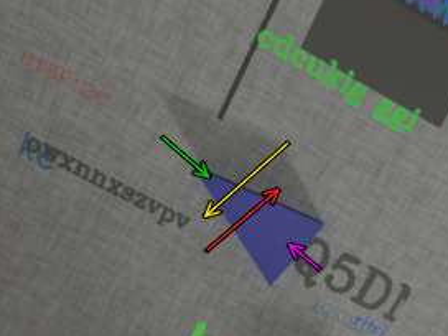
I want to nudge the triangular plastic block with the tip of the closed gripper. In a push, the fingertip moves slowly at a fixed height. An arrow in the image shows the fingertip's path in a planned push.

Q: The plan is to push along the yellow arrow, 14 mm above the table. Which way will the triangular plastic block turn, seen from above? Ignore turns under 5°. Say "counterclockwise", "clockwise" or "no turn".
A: counterclockwise
